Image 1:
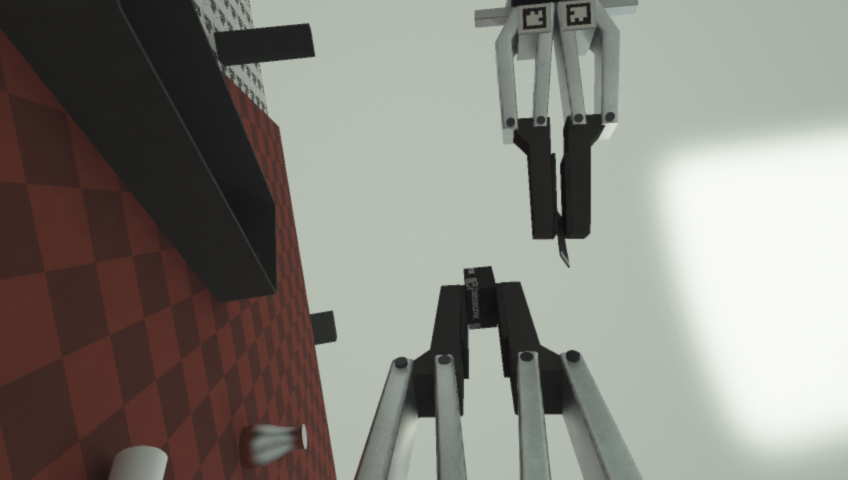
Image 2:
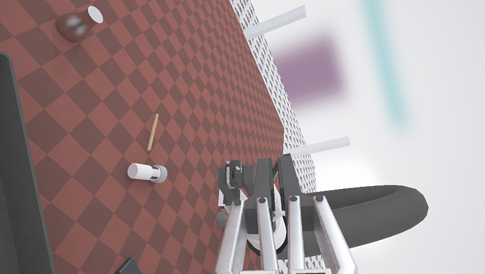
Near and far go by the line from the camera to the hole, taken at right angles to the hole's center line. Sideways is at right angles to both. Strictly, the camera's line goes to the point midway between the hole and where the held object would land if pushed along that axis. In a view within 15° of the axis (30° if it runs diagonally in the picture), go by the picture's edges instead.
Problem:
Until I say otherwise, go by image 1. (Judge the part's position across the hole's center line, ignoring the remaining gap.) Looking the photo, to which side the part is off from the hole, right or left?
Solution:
Right

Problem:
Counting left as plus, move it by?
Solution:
40.1 mm

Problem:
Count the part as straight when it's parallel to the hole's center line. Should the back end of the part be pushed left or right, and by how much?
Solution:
Left, 10°
